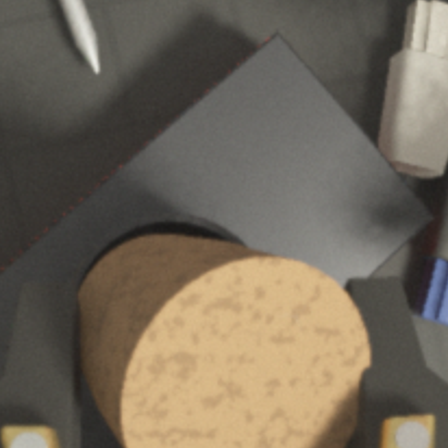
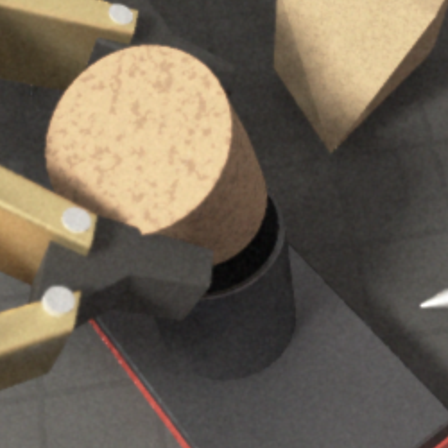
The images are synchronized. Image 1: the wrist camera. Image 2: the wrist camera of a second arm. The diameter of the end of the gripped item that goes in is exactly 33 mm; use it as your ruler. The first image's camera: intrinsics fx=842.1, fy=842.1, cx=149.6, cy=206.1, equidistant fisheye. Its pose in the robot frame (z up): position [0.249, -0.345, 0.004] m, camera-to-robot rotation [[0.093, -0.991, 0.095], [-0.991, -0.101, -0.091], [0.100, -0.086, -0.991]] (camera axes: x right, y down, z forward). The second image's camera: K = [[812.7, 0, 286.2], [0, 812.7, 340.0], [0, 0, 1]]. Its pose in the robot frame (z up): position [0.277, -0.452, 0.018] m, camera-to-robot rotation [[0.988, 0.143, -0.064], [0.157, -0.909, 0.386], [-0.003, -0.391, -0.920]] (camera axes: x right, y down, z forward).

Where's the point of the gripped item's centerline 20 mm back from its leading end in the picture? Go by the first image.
(206, 358)
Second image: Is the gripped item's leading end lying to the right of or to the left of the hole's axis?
right
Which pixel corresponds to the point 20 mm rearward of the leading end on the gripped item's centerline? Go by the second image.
(167, 169)
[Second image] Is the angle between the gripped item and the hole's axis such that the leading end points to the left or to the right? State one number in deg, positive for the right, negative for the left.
14
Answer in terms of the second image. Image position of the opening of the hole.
(204, 229)
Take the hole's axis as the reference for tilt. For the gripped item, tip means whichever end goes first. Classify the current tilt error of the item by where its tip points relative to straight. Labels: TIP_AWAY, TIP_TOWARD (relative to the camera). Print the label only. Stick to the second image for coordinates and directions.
TIP_AWAY
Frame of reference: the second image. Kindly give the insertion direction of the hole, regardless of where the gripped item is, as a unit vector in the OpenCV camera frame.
[0.07, 0.47, 0.88]
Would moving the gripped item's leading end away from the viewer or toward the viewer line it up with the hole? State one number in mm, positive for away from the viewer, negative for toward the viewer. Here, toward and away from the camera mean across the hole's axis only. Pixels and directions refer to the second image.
-2.3
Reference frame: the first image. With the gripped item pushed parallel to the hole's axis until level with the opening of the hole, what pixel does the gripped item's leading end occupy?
(156, 316)
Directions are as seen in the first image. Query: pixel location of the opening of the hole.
(171, 319)
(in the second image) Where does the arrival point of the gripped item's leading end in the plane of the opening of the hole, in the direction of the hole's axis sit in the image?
(207, 220)
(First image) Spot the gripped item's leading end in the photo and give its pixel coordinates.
(157, 321)
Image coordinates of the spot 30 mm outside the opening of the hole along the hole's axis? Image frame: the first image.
(180, 345)
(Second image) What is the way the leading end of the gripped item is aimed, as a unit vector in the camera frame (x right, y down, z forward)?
[0.24, 0.15, 0.96]
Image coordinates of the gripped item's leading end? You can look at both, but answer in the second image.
(202, 202)
